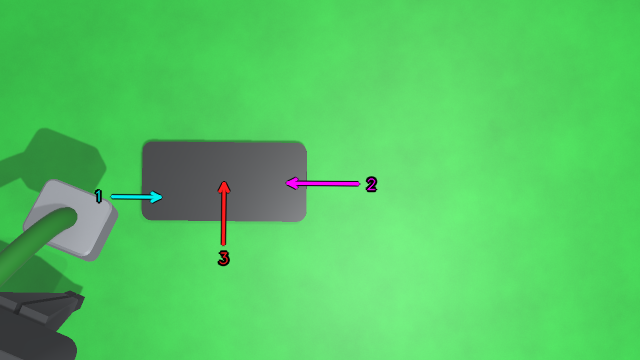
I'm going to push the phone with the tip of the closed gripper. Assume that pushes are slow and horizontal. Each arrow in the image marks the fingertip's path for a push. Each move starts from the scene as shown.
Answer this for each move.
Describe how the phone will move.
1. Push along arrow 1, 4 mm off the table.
It slides along with almost no turn.
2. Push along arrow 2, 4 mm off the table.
It slides along with almost no turn.
